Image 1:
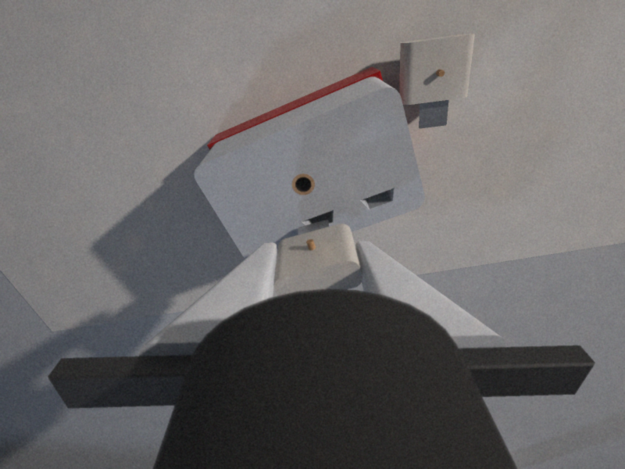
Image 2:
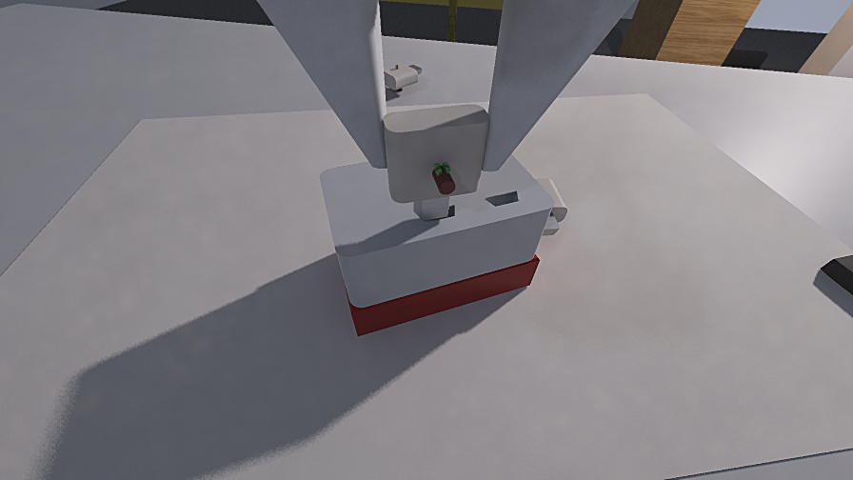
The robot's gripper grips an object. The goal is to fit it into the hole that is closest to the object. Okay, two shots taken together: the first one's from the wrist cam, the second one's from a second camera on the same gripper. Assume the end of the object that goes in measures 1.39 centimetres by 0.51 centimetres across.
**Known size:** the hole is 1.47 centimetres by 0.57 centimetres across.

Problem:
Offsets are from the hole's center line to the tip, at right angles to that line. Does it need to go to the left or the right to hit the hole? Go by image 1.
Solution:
right

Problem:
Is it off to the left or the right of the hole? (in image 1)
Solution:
left

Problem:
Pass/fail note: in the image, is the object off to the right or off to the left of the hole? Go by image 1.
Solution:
Off to the left

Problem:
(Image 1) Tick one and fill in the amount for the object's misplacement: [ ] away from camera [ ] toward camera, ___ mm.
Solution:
Away from camera, 2.2 mm

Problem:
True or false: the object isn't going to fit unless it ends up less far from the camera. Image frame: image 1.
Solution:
True

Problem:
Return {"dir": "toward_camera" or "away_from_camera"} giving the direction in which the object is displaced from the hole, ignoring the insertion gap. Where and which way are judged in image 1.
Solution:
{"dir": "away_from_camera"}

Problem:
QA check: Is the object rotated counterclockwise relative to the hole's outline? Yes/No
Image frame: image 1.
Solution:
No
